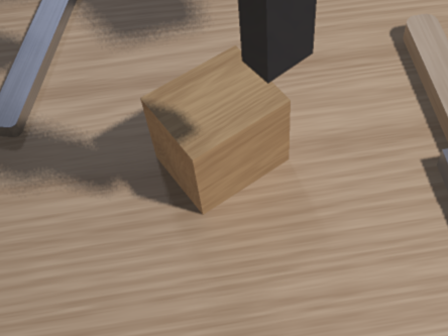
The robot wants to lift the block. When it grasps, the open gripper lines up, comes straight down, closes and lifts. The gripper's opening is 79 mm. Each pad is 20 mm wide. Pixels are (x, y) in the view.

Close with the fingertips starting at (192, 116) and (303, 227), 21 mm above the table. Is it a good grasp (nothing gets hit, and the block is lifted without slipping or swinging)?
No.
